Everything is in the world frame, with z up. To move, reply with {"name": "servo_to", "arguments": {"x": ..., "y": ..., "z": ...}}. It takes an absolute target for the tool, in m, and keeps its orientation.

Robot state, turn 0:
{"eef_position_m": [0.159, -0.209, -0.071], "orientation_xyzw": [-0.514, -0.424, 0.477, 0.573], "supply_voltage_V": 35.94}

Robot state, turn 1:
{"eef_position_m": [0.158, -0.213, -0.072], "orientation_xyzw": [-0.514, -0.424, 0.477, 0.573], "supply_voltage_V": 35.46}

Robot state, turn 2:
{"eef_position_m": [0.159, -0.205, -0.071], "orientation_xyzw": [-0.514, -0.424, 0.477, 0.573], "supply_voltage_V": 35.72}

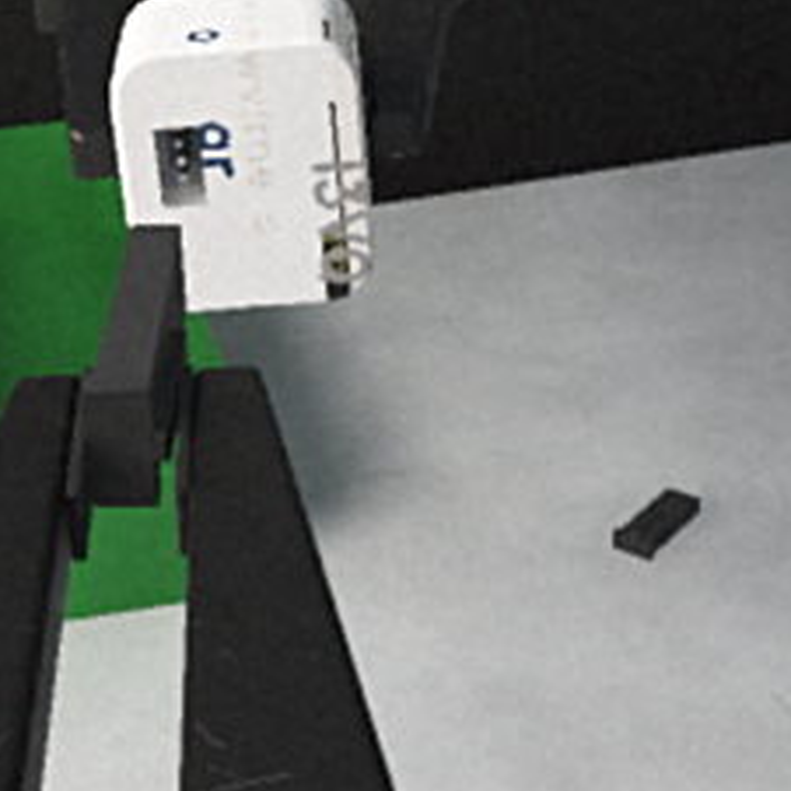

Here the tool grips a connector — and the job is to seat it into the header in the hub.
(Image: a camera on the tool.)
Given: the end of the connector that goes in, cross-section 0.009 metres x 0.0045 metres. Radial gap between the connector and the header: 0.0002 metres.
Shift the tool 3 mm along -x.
{"name": "servo_to", "arguments": {"x": 0.156, "y": -0.205, "z": -0.071}}
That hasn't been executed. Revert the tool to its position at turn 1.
{"name": "servo_to", "arguments": {"x": 0.158, "y": -0.213, "z": -0.072}}
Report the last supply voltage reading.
35.72 V
